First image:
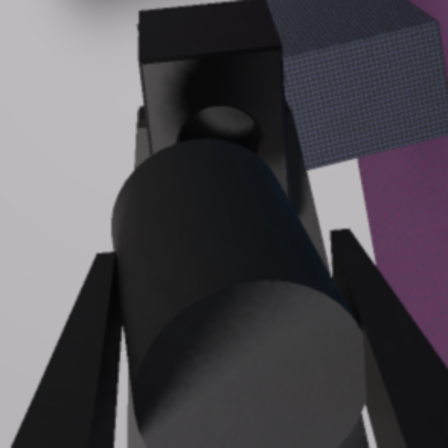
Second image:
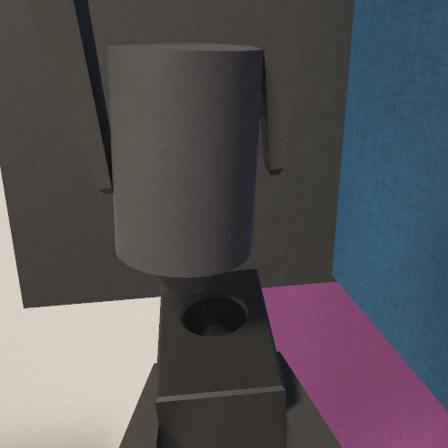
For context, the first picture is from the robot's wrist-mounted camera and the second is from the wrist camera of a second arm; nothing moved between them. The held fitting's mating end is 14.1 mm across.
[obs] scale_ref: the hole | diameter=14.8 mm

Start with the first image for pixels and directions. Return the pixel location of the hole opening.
(220, 144)
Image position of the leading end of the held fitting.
(190, 194)
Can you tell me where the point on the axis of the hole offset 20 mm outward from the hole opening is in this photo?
(230, 208)
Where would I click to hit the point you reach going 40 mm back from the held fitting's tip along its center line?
(237, 337)
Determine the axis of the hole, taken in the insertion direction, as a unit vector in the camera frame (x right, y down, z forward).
[-0.06, -0.36, 0.93]
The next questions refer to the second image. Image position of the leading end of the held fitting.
(183, 286)
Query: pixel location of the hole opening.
(214, 313)
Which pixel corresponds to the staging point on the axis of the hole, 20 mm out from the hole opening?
(207, 240)
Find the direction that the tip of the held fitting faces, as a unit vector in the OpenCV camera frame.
[-0.03, 0.92, 0.38]
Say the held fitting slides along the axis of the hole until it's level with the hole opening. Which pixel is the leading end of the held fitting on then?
(188, 324)
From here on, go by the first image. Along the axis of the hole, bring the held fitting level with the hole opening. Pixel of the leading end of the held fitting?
(187, 160)
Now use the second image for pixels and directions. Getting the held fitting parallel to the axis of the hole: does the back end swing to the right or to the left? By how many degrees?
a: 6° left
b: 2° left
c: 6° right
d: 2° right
a
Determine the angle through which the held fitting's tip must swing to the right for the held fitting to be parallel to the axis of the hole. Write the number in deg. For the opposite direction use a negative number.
6
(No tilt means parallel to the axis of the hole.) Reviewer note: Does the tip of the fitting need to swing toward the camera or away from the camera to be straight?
The tip needs to swing 6° away from the camera.
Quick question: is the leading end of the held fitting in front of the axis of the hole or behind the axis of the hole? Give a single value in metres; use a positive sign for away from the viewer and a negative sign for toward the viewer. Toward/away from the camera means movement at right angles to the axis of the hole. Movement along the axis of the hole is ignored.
-0.003
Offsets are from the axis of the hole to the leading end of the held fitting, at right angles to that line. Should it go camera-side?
No.
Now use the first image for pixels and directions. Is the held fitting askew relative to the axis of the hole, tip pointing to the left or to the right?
left
